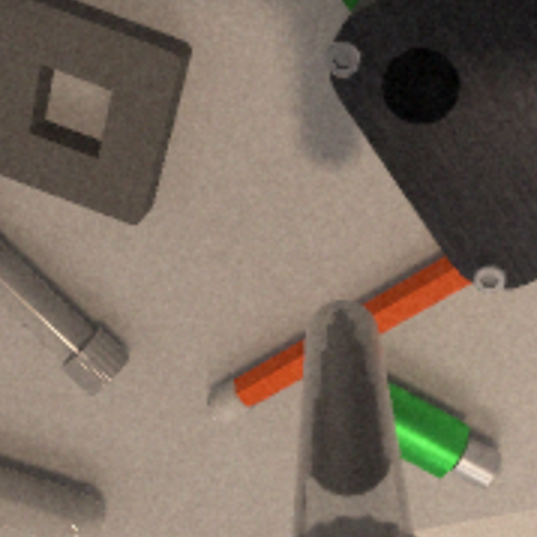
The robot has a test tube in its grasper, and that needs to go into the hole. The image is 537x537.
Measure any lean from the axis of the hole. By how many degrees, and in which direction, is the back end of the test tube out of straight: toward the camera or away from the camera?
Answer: 17°, toward the camera
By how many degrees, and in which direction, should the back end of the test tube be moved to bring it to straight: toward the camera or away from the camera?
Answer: 17°, away from the camera
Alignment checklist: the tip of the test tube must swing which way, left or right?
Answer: right
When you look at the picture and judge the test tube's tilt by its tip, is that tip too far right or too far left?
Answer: The tip is too far left.
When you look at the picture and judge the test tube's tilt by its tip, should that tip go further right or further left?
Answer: The tip should go further right.
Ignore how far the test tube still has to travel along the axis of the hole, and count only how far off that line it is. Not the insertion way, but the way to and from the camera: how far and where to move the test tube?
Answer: 36.5 mm closer to the camera
